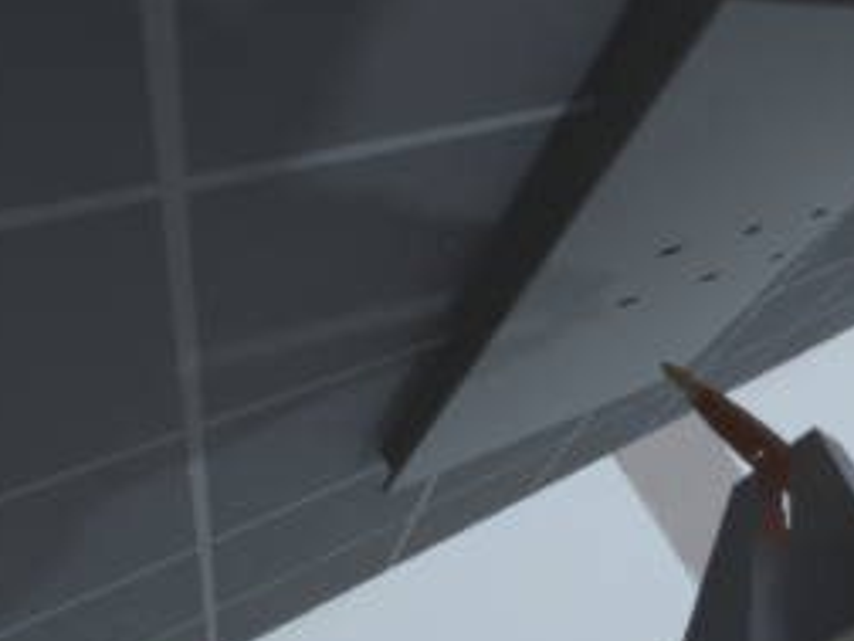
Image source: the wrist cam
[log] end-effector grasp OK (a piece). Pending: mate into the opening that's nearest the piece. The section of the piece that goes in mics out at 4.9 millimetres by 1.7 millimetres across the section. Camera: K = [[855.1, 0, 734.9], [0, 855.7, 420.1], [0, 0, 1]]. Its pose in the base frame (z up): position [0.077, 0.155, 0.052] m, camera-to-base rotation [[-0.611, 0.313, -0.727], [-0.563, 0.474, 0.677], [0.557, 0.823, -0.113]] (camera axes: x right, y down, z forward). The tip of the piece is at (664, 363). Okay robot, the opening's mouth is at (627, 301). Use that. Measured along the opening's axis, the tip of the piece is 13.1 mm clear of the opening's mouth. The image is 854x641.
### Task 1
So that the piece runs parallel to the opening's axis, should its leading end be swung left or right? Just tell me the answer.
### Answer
Right

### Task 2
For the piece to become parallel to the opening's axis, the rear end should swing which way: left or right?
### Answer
Left

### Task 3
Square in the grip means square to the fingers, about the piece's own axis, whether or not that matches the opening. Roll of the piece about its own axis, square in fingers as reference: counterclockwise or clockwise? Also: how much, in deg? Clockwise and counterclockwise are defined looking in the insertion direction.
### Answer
Unclear from this view: somewhere between 59° clockwise and 4° clockwise. A closer look or another angle would help.

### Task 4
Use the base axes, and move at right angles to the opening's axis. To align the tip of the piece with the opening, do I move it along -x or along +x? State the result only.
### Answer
-x

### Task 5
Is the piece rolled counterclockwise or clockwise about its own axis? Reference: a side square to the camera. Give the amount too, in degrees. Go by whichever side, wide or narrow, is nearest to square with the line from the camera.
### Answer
Hard to tell from this view: somewhere between 0° and 56° counterclockwise. I'd look again from closer, or from another side.

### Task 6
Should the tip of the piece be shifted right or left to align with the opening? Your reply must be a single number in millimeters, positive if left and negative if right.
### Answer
-0.7

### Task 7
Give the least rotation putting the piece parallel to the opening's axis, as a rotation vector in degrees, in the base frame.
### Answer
[-20, -1, 0]

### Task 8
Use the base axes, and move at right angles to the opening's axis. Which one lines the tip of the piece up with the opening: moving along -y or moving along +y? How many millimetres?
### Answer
+y, 0.5 mm

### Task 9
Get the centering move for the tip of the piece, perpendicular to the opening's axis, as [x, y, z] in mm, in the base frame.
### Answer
[-1.4, 0.5, 0.0]

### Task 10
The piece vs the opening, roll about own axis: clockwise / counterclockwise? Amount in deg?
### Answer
Unclear from this view: probably between 53° clockwise and 2° counterclockwise. I'd look again from closer, or from another side.

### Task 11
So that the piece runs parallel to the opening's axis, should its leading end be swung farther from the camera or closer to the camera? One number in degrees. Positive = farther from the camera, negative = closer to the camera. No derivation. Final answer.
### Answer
-15

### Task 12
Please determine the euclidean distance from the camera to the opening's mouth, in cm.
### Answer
15.2 cm

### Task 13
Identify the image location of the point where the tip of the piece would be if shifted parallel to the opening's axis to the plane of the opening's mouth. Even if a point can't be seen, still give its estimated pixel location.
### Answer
(623, 302)

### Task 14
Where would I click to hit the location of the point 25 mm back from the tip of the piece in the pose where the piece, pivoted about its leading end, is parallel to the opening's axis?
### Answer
(746, 485)

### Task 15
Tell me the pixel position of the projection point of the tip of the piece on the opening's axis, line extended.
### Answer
(668, 363)
